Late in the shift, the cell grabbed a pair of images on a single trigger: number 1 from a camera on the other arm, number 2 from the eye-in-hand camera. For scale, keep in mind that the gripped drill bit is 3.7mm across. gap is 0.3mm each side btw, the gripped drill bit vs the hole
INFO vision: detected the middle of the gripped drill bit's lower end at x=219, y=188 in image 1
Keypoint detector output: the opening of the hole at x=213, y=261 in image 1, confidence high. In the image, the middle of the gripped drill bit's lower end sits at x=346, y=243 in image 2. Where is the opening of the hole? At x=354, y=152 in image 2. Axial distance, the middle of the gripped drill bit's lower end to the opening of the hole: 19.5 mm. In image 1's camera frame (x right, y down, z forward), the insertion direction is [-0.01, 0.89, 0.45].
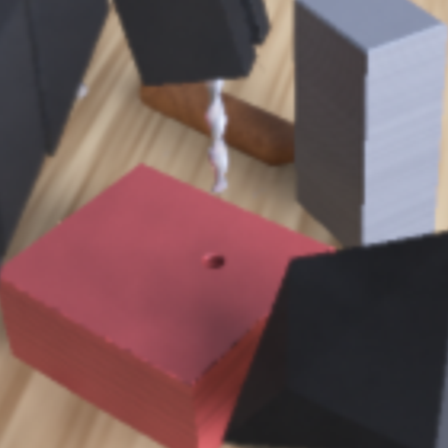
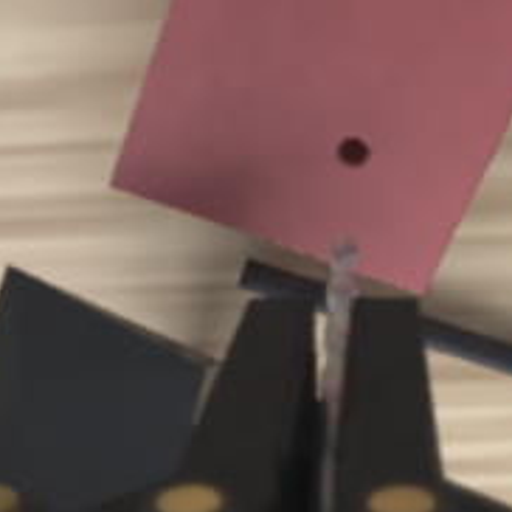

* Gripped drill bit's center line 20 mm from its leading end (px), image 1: x=214, y=102
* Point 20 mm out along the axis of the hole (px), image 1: x=208, y=183
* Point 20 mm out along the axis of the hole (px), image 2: x=348, y=229
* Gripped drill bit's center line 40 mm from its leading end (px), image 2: x=331, y=451
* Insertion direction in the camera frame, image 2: [0.00, -0.61, 0.79]
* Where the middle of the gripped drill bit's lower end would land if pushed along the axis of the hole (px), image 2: x=352, y=167
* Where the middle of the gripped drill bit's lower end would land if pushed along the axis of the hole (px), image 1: x=224, y=263
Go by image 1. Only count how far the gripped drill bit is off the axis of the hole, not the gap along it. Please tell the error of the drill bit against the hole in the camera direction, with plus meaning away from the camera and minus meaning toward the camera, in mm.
-1 mm
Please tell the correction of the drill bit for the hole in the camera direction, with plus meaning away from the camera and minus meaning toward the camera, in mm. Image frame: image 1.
+1 mm
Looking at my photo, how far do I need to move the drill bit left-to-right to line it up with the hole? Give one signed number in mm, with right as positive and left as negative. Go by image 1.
-2 mm
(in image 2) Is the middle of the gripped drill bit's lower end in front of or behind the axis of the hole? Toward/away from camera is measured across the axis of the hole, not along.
Behind
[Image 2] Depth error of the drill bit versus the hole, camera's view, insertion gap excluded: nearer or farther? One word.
farther
